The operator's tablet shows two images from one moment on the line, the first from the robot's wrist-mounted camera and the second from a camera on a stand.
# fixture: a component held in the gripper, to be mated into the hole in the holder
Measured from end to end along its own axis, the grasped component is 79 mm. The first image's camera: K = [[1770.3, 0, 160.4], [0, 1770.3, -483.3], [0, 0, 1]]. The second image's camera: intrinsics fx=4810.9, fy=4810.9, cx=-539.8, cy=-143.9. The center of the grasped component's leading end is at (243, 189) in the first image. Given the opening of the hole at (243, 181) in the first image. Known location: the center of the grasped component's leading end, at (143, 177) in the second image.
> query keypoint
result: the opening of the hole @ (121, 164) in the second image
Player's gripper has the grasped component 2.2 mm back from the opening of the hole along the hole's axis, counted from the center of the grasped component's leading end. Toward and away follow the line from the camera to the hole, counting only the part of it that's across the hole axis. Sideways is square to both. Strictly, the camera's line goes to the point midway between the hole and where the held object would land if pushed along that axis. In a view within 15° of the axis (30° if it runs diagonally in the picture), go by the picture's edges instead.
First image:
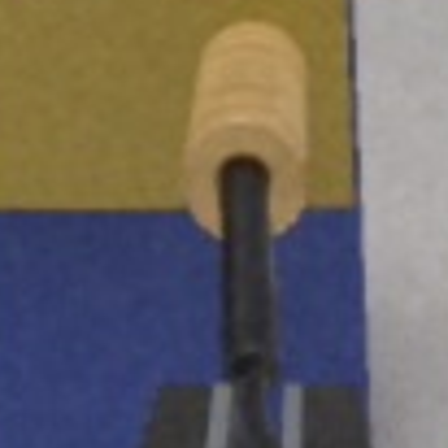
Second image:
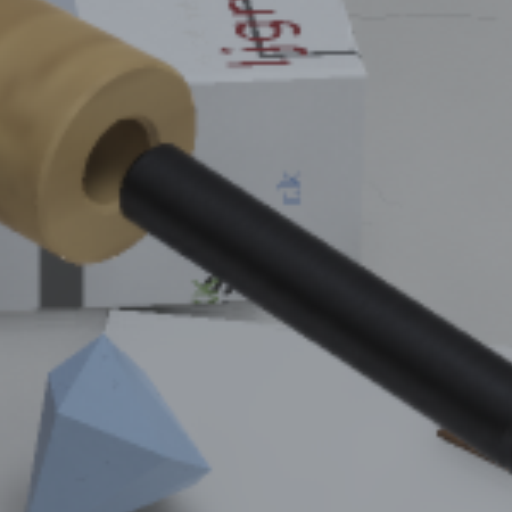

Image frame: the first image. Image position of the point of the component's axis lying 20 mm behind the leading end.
(247, 286)

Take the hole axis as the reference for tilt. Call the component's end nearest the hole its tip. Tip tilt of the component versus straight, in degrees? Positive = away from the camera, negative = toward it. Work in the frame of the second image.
-7°

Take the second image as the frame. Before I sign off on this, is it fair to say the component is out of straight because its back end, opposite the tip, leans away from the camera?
Yes

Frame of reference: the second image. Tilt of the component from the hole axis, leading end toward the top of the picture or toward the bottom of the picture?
up

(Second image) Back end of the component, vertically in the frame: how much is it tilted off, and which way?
4°, down

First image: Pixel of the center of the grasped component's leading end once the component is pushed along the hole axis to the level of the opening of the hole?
(244, 182)

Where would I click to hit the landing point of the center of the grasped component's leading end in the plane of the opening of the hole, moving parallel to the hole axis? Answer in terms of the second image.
(121, 165)

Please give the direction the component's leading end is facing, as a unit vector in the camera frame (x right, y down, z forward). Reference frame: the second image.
[-0.65, -0.44, 0.62]

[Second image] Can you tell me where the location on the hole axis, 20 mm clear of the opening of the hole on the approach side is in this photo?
(328, 277)

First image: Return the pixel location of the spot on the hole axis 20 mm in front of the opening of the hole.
(237, 253)

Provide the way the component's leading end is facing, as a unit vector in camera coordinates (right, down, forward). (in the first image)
[0.02, -0.17, 0.99]

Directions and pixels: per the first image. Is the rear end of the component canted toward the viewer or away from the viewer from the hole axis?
away

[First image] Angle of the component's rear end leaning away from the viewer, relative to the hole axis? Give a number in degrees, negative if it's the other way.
+8
